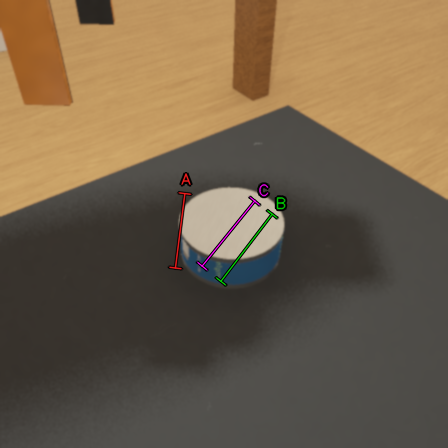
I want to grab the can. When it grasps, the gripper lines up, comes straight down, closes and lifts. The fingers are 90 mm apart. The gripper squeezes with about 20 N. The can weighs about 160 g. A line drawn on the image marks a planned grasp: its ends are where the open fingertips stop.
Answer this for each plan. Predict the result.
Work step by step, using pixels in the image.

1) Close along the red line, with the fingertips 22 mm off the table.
Open fingertips: (175, 268) and (184, 193)
Way in: clear.
The fingers overlap it by 13 mm from their tips.
They only catch its edge, so the first finger pushes it aside.
Answer: A finger catches its edge, and pushes it aside.
